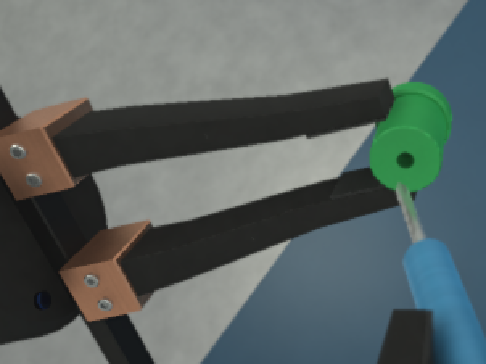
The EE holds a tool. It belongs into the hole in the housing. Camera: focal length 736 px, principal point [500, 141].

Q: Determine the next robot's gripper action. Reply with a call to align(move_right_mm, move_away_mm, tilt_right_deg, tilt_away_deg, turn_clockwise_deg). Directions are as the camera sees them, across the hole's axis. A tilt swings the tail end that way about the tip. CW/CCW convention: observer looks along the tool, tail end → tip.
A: align(0.4, -2.9, -15, 2, 0)
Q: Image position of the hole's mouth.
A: [405, 160]
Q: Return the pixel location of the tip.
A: [398, 182]
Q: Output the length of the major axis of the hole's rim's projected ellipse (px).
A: 18 px
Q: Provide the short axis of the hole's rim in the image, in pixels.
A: 16 px
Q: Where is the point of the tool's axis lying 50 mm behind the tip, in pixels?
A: [445, 311]
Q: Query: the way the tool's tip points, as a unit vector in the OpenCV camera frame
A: [-0.28, -0.40, 0.87]
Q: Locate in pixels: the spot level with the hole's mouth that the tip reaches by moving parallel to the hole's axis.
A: [401, 170]
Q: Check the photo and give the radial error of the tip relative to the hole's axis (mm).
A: 3 mm
